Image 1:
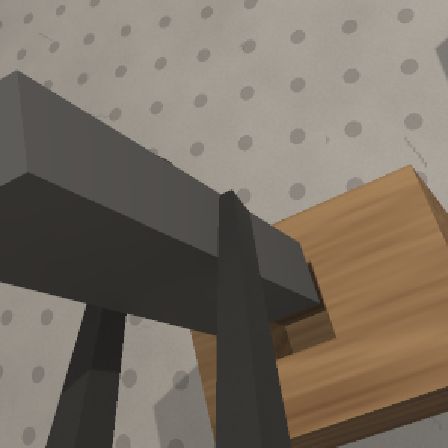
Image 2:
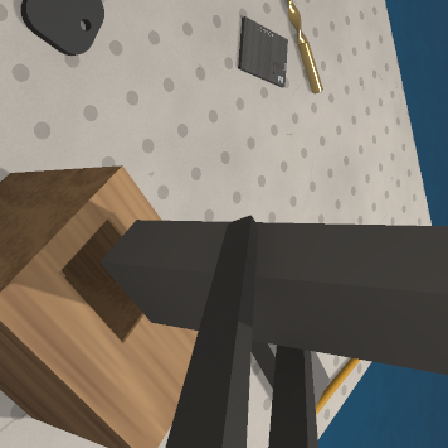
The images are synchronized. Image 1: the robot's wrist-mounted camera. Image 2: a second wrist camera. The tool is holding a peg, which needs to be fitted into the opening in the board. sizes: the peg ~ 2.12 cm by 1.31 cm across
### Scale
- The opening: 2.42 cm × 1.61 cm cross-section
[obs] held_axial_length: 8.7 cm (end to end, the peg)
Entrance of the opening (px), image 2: (115, 280)
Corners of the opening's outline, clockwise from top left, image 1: (212, 302), (309, 262), (334, 338), (230, 376)
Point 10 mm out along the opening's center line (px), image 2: (143, 284)
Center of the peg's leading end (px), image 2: (143, 271)
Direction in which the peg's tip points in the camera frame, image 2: [-0.81, 0.06, 0.58]
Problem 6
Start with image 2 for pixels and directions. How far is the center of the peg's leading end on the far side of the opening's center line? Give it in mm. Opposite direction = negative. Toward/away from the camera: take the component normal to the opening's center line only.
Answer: +4.4
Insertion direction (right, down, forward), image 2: [-0.81, 0.06, 0.58]
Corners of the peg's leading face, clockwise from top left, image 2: (136, 219), (181, 279), (151, 322), (100, 262)
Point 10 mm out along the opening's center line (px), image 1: (250, 312)
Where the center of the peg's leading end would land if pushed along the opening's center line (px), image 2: (133, 270)
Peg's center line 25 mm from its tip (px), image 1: (208, 267)
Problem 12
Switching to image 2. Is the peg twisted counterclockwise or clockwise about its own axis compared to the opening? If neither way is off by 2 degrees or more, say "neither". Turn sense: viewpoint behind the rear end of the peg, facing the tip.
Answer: neither
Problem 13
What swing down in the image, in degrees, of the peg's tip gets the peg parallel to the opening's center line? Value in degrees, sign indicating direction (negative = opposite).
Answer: 0.0
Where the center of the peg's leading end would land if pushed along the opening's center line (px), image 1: (271, 293)
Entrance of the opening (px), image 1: (270, 319)
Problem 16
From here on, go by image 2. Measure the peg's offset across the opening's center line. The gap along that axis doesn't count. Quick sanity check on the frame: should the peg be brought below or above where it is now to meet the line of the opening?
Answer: Below
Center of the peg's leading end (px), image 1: (264, 290)
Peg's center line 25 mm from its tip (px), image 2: (220, 279)
